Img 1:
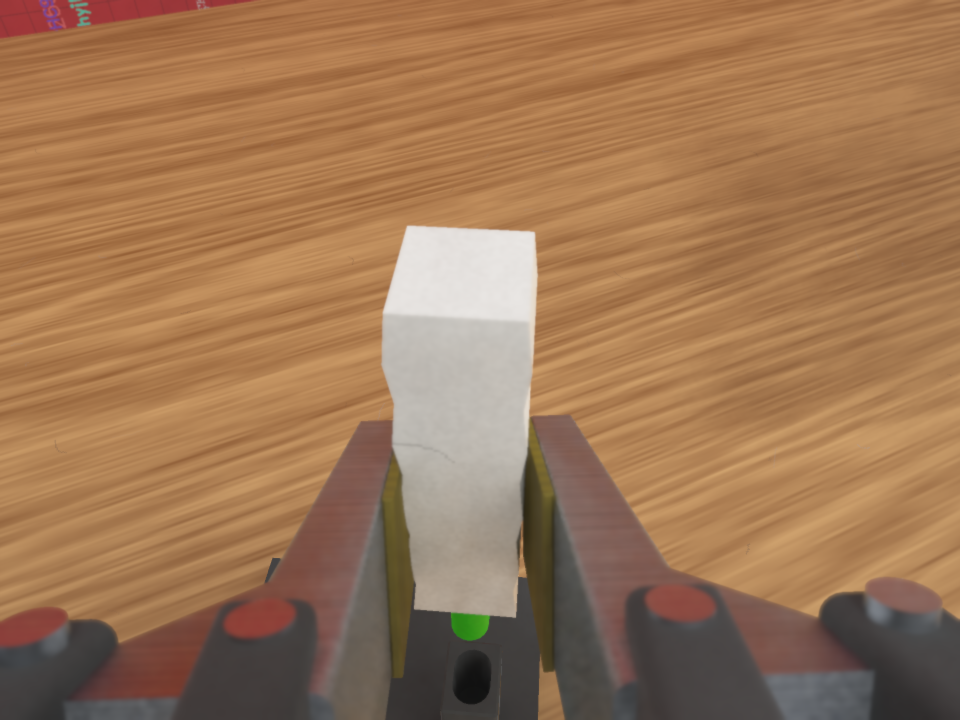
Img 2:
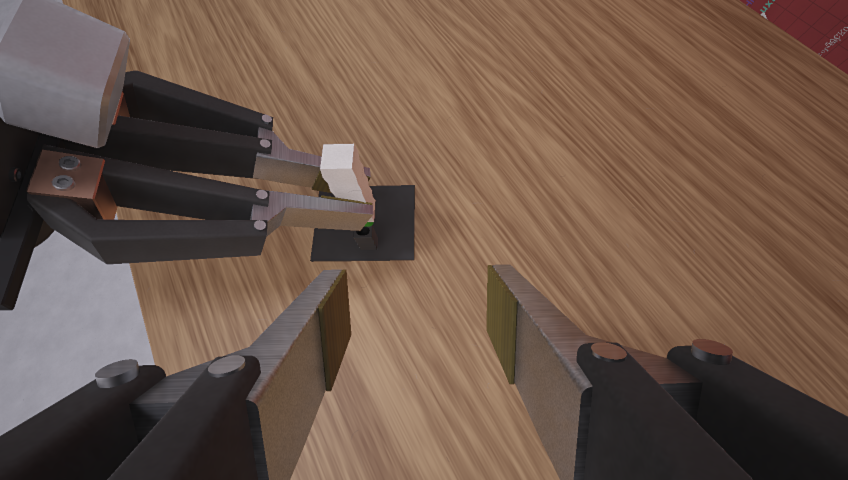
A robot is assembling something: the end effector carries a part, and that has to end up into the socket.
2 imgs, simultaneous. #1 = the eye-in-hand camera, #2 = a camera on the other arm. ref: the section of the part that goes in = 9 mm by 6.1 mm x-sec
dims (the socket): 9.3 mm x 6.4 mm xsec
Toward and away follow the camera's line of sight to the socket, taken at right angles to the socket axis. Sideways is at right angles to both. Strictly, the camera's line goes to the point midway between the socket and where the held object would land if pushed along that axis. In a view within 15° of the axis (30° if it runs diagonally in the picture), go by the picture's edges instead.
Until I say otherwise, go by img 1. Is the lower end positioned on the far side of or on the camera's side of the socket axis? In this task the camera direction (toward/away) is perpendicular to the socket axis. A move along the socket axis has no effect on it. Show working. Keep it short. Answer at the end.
Img 1: lower end at (471, 615), socket at (472, 676)
Img 2: lower end at (366, 222), socket at (362, 230)
Let g be the gap along the axis, d the offset away from img 1's camera, and s the offset to the right in img 1
s ≈ 0.0 mm
In img 1 it looks 9.2 mm out along the axis: 0.39 g + 0.92 d = 9.2
In img 2 it looks 3.8 mm out along the axis: 0.45 g - 0.32 d - 0.84 s = 3.8
Solving: g = 12.0 mm, d = 4.9 mm
Answer: far side
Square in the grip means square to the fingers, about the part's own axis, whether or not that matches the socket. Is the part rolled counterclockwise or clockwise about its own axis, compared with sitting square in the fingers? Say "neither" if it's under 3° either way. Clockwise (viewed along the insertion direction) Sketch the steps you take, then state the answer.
Across its lower end, its midline runs from (453, 613) to (488, 616)
Square in the fingers, that would run from (453, 615) to (488, 614)
So it's rolled about 7° clockwise
Answer: clockwise
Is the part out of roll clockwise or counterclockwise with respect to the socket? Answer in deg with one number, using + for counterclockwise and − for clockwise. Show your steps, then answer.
Across its lower end, its midline runs from (453, 613) to (488, 616)
Matched to the socket, that would run from (453, 613) to (488, 616)
So it's rolled about 0°
Answer: 0
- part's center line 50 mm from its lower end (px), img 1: (466, 409)
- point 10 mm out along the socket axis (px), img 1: (471, 650)
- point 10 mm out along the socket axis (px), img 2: (359, 224)
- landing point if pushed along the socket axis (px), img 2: (370, 230)
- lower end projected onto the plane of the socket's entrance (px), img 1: (471, 648)
